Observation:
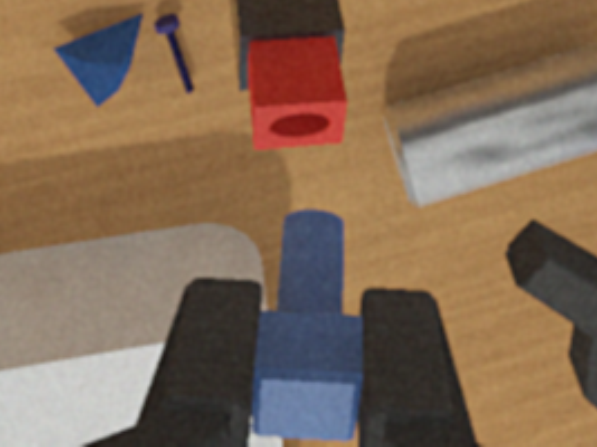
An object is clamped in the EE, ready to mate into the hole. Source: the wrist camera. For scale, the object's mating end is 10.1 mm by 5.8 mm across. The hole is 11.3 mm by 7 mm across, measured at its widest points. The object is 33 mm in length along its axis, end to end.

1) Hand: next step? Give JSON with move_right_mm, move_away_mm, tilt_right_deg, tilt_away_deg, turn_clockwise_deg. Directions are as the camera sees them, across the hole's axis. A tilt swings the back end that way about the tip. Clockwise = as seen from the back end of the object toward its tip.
{"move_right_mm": -0.1, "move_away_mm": 1.7, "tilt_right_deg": 8, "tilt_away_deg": 13, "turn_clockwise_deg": -1}

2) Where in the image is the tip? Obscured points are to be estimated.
(313, 222)

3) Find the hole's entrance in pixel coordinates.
(300, 126)

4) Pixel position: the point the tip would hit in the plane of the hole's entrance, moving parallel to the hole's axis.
(299, 120)
